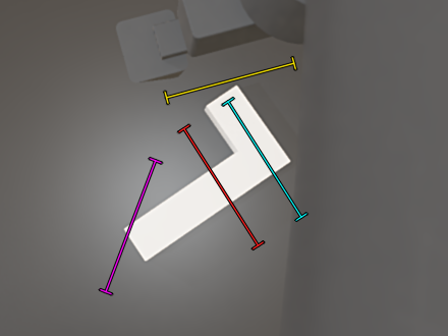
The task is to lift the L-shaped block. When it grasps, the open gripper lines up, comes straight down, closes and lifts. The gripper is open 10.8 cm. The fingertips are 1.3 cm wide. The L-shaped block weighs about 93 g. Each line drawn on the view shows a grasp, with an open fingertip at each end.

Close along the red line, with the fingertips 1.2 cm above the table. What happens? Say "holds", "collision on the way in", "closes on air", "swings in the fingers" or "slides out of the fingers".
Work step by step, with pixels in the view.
Open fingertips: [184, 128] and [258, 245]
Way in: clear.
The fingers overlap it by 0.8 cm from their tips.
Width at the pads: 2.8 cm
Once gripped, the pads press on it head-on.
Weight: about 93 g
Center of mass: [213, 176], 0.9 cm horizontally from the middle of where it's gripped
The pads can hold that.
Answer: holds
